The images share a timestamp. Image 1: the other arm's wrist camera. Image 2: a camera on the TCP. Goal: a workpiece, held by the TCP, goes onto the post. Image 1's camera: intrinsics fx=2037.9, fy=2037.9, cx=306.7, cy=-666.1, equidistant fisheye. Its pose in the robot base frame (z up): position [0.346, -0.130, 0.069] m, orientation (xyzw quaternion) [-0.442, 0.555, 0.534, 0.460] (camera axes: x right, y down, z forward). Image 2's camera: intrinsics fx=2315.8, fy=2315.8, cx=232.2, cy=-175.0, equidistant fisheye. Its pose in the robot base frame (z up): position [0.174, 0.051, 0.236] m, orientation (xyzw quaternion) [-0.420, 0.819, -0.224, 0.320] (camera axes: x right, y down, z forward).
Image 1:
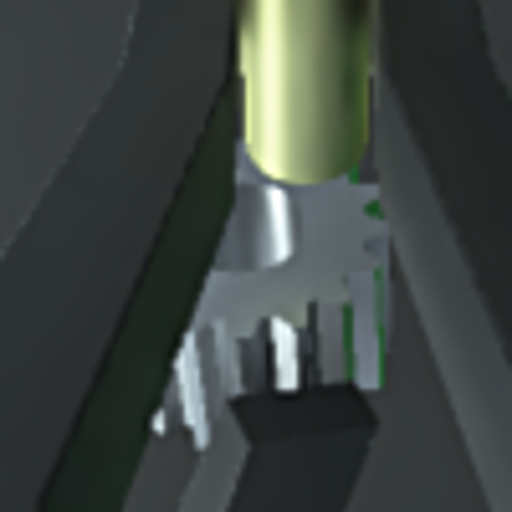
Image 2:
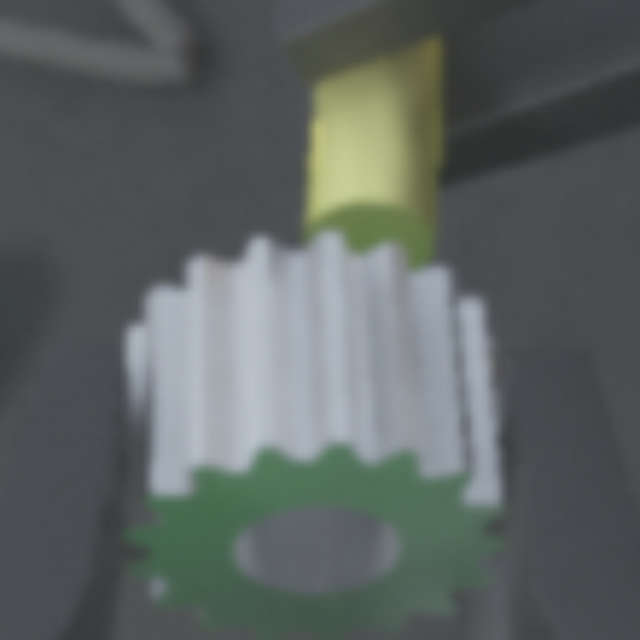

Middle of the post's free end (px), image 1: (307, 137)
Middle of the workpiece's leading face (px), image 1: (240, 227)
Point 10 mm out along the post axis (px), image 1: (307, 206)
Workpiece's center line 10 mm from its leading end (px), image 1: (247, 294)
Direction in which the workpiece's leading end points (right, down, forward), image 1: [-0.05, -0.92, -0.38]
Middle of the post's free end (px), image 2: (369, 243)
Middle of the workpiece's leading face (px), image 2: (309, 349)
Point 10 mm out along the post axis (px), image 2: (362, 339)
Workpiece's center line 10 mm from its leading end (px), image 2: (314, 457)
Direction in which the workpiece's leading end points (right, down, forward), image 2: [-0.01, -0.64, 0.77]
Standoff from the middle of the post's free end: 15 mm
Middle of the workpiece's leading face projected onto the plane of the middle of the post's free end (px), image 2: (323, 199)
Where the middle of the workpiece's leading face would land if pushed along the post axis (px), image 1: (236, 124)
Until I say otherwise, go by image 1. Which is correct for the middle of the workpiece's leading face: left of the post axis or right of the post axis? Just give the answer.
Left
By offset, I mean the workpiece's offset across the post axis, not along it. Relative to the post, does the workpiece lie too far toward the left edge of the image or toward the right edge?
It lies too far toward the left edge.
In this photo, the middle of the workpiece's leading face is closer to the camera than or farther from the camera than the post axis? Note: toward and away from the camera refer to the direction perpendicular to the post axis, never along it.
Farther
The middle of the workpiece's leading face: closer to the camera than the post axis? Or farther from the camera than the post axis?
Farther
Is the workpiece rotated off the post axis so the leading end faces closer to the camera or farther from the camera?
Farther
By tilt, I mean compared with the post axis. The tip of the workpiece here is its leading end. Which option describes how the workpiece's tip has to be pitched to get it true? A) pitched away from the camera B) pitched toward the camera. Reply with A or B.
B
